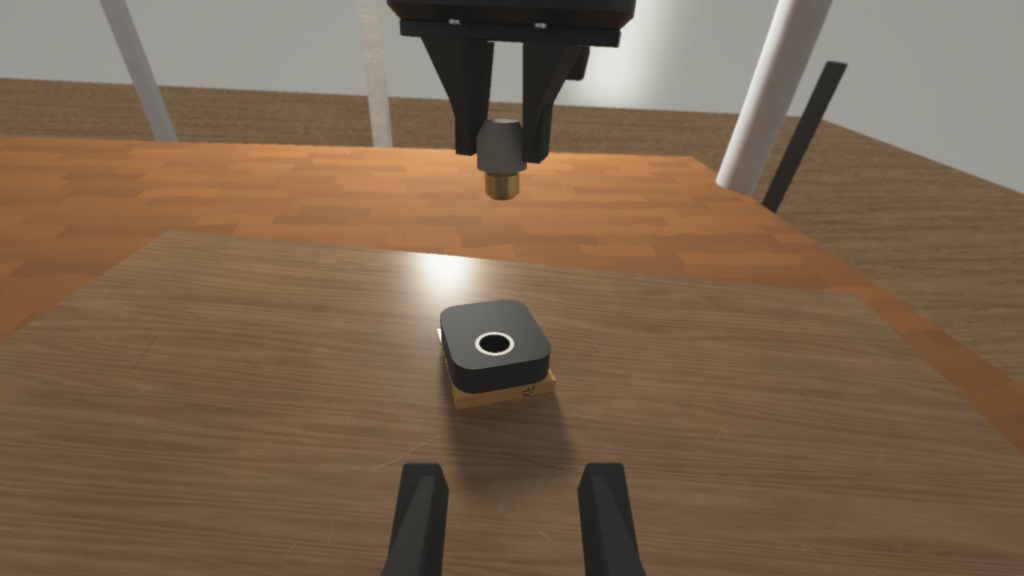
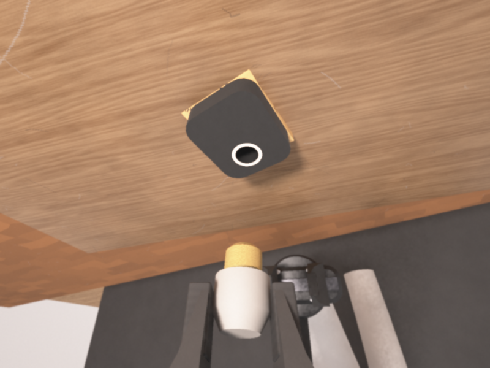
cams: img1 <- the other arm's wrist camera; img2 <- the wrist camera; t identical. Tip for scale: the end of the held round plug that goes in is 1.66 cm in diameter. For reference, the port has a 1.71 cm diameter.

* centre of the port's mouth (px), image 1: (494, 343)
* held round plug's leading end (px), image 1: (502, 197)
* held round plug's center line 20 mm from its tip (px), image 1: (501, 154)
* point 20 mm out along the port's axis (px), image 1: (495, 312)
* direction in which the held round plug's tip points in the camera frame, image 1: [-0.01, 0.89, 0.46]
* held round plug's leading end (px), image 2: (244, 248)
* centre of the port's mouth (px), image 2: (246, 155)
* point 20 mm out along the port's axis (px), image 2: (247, 175)
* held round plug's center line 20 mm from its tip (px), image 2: (242, 293)
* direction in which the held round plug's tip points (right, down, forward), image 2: [0.05, -0.73, 0.68]
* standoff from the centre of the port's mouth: 78 mm
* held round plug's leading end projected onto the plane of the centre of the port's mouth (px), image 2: (244, 141)
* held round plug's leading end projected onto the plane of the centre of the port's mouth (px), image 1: (498, 330)
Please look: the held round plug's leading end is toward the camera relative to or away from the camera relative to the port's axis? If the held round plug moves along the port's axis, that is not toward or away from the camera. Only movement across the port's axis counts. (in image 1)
away
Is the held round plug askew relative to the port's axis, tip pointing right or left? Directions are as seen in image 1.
right
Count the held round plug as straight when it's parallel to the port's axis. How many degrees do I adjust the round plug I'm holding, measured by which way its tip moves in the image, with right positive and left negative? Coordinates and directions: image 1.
-2°
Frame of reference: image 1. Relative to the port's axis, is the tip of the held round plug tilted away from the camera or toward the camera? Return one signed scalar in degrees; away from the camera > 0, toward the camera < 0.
-1
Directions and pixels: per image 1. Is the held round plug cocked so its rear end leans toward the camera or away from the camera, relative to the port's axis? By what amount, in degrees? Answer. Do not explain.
away, 1°
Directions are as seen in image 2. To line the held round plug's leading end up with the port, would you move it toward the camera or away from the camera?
away
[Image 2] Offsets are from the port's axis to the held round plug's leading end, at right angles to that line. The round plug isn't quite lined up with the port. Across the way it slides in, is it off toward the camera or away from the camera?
toward
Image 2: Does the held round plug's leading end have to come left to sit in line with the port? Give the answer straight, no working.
no
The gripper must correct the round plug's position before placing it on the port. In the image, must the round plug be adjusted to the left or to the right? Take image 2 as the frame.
To the right
